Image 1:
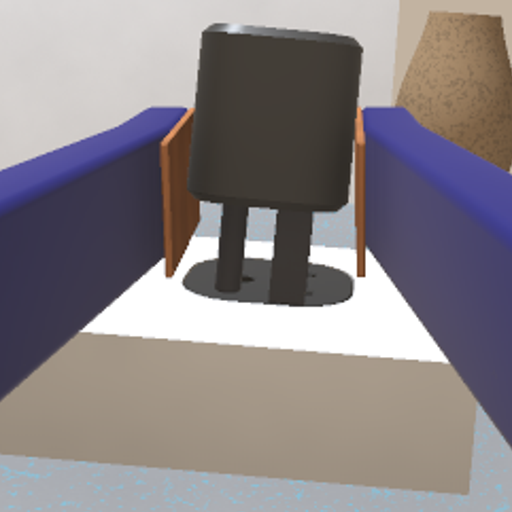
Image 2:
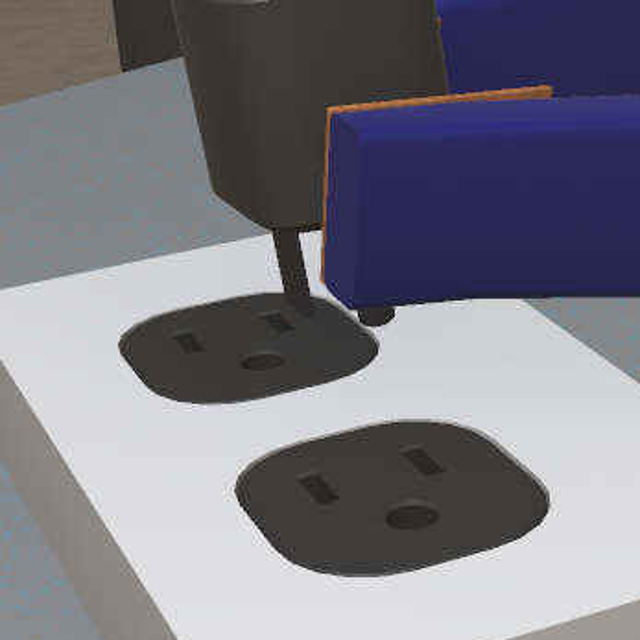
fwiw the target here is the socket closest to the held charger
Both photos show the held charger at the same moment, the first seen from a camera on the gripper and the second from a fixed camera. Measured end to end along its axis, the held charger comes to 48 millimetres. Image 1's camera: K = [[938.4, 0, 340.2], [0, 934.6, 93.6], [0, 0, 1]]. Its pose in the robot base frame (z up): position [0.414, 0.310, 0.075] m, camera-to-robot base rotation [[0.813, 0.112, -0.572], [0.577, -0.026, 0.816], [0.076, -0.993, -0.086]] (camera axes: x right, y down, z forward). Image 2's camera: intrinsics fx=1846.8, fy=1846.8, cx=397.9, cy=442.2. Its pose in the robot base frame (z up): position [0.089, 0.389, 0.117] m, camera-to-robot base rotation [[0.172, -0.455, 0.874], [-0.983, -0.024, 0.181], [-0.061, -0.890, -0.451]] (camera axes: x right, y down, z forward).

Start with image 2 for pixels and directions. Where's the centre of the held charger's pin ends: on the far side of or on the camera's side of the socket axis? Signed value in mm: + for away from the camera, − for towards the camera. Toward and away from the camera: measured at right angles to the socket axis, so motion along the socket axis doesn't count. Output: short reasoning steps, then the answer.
Image 2: tip at x=359, y=306, socket at x=247, y=344
Image 1: tip at x=259, y=294, socket at x=270, y=280
Let g be the gap along the axis, d the offset away from image 2's camera, and s the offset to the right in image 2
s ≈ 15.0 mm
In image 2 it looks 3.4 mm out along the axis: 0.92 g + 0.4 d - 0.01 s = 3.4
In image 1 it looks -1.7 mm across the axis (right is positive): 0.91 d - 0.4 s = -1.7
Solving: g = 1.8 mm, d = 4.7 mm
Answer: +4.7

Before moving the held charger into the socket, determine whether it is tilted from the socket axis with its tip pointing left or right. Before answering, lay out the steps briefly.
Tip at x=359, y=306
30 mm back along its center line: x=318, y=89
If it were straight, that would be at x=342, y=84
The difference has a component of 23.9 px left
At about 8.01 px/mm, that's 23.9 / 8.01 = 3.0 mm
Its tail end leans asin(3.0 / 30) = 6° that way, so its tip points right
Answer: Right

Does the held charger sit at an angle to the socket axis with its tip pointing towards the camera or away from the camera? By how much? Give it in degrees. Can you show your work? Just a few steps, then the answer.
If it were straight, the held charger would be seen about 67° from end-on
It's seen about 66° from end-on
Its tail end leans 67 - 66 = 1° towards the camera, so its tip points away from the camera
Answer: 1 degree away
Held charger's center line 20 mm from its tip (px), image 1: x=270, y=184
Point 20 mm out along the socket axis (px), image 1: x=277, y=180
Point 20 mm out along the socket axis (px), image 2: x=231, y=198
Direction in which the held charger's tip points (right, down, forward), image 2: [0.16, 0.87, 0.47]
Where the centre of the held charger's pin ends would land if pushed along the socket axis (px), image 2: x=360, y=319
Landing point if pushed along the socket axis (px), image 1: x=259, y=304
